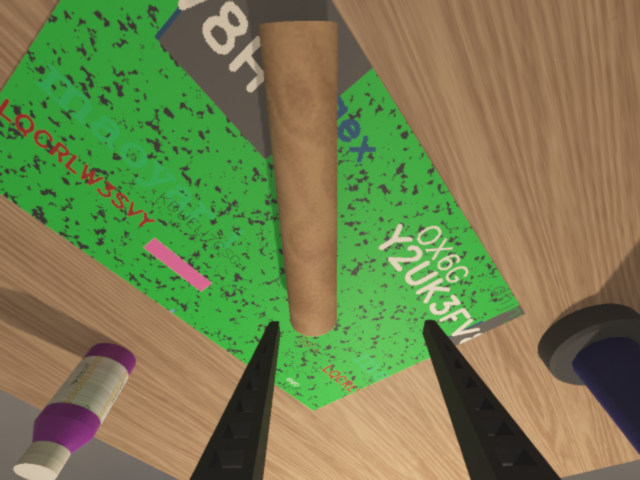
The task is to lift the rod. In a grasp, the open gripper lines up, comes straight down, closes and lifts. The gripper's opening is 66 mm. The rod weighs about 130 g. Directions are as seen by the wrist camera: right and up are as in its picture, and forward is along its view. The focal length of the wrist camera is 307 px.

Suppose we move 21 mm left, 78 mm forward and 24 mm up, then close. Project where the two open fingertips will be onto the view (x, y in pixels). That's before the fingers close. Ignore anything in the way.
(264, 263) and (357, 262)

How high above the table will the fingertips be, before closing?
22 mm

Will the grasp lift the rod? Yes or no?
Yes

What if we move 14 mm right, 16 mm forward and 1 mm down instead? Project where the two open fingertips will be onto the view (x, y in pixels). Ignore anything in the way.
(310, 321) and (439, 320)

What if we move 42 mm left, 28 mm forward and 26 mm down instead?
(209, 359) and (329, 358)

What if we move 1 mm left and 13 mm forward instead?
(281, 320) and (412, 319)

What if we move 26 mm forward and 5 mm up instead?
(285, 304) and (407, 303)
